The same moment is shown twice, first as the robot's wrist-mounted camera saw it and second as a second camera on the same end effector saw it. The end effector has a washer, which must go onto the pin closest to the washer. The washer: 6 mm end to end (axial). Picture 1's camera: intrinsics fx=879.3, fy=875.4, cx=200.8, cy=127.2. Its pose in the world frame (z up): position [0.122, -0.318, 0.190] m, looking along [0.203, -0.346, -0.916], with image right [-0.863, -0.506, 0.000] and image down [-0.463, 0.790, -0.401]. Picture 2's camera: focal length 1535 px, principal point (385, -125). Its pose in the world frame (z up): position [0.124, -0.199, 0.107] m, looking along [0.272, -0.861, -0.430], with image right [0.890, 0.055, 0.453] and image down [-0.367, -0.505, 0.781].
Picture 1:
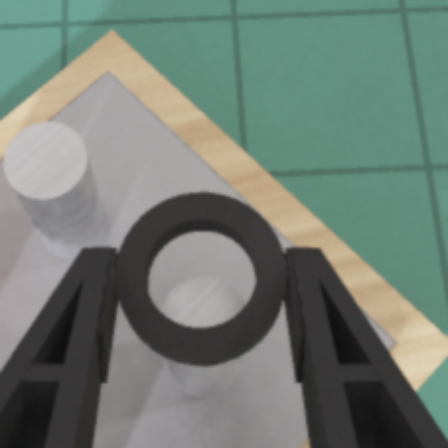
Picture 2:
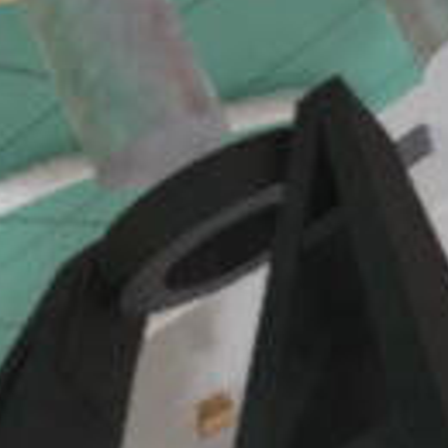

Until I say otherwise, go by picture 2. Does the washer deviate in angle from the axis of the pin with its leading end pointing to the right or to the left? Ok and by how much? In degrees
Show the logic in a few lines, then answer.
Leading end at (212, 196)
10 mm back along its center line: (259, 285)
If it were straight, that would be at (254, 287)
The difference has a component of 5.0 px to the right
At about 10.66 px/mm, that's 5.0 / 10.66 = 0.5 mm
Its back end leans asin(0.5 / 10) = 3° that way, so its leading end points to the left
=> Left, 3°
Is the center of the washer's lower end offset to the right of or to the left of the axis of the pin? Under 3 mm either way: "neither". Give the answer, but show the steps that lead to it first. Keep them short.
Leading end at (212, 196), pin at (164, 154)
Gap along the axis ≈ 4.5 mm
Pushed straight on, it lands at (194, 157)
Its miss has a component of 25.4 px to the right
Scale that way ≈ 10.39 px/mm
Offset = 25.4 / 10.39 = 2.4 mm
=> neither
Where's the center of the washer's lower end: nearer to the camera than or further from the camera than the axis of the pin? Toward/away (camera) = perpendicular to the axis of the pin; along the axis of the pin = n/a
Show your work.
Leading end at (212, 196), pin at (164, 154)
Gap along the axis ≈ 4.5 mm
Pushed straight on, it lands at (194, 157)
Its miss has a component of 15.1 px further from the camera
Scale that way ≈ 3.48 px/mm
Offset = 15.1 / 3.48 = 4.3 mm
=> Further
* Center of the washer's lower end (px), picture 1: (202, 282)
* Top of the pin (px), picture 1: (204, 321)
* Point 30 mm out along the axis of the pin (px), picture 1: (205, 272)
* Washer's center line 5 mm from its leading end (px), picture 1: (200, 273)
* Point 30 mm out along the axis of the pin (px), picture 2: (297, 446)
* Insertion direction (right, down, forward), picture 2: [-0.45, -0.78, 0.43]
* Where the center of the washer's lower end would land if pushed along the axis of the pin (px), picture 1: (201, 289)
